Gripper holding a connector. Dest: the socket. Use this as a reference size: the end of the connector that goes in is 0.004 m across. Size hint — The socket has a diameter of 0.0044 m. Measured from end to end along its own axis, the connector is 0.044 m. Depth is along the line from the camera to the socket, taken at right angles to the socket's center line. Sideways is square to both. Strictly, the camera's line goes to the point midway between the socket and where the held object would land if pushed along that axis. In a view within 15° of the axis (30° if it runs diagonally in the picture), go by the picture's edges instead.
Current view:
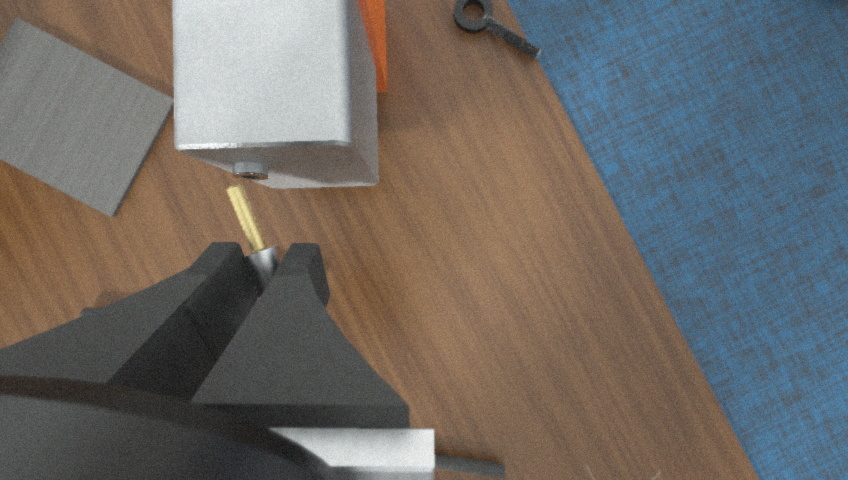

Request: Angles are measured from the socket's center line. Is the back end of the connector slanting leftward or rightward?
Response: It slants rightward.
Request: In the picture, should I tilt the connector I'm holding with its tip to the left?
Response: No
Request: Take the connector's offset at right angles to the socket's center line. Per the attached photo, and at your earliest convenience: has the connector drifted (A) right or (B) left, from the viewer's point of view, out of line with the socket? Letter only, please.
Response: B
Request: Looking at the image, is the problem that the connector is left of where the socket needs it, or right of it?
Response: It's left of it.
